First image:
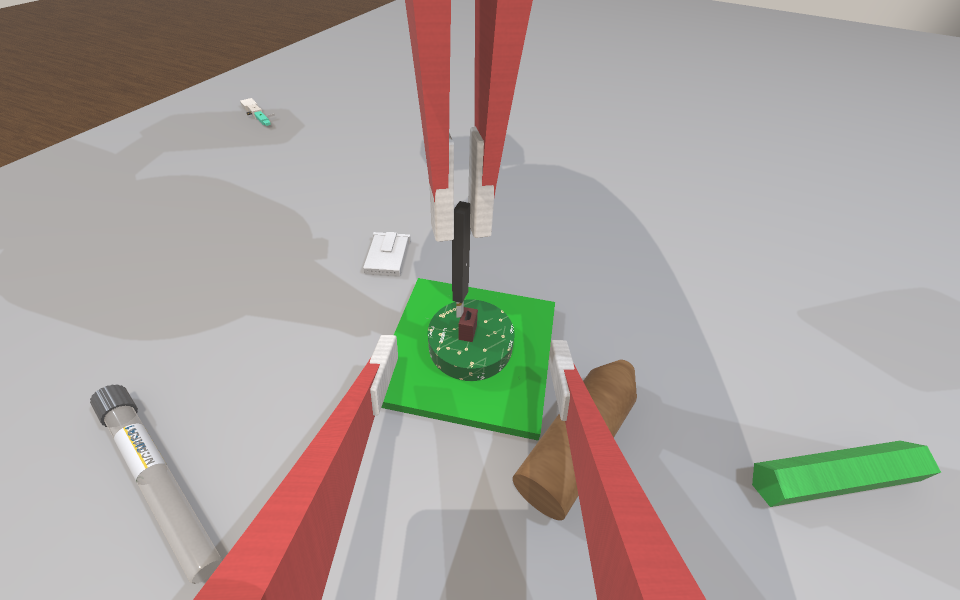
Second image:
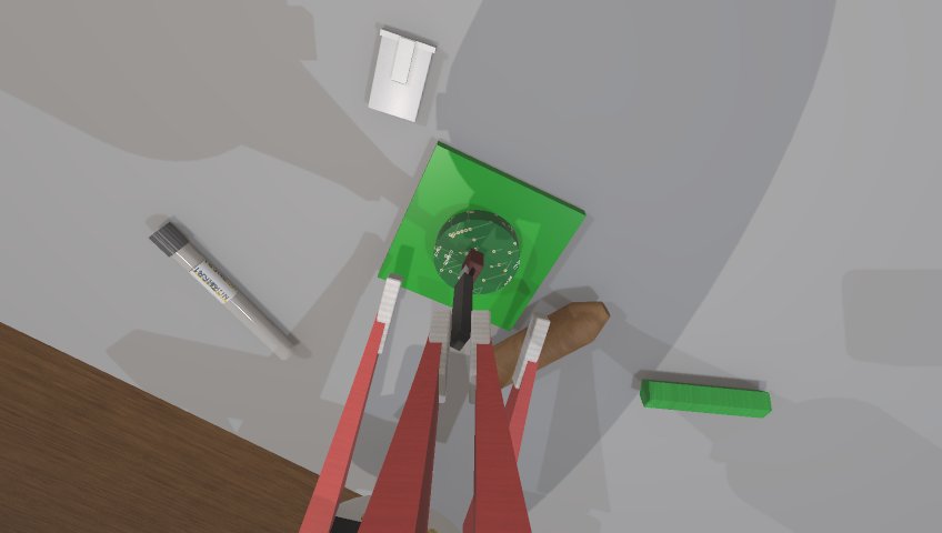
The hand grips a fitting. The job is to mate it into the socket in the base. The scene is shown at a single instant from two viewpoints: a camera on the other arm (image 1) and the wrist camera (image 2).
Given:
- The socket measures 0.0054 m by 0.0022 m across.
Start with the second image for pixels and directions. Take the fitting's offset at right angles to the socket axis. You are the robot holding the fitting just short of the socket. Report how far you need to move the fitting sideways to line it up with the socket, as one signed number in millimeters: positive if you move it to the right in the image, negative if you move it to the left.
+3.2 mm

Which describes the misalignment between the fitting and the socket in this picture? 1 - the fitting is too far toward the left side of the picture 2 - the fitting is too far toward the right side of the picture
1

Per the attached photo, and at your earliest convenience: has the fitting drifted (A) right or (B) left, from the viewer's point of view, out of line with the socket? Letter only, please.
B

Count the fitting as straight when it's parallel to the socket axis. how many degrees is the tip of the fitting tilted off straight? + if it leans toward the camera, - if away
-4°

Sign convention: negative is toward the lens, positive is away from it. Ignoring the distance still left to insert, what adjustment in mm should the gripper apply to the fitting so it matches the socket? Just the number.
1.2
